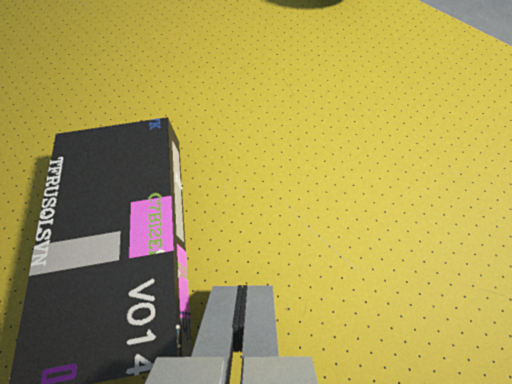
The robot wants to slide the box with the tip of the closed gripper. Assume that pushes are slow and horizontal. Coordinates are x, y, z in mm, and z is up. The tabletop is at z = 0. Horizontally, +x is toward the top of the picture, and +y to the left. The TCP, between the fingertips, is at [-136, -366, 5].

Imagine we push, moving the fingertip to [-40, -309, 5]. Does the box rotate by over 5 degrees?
Yes.

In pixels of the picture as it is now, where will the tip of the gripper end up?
[162, 145]

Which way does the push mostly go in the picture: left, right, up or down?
up
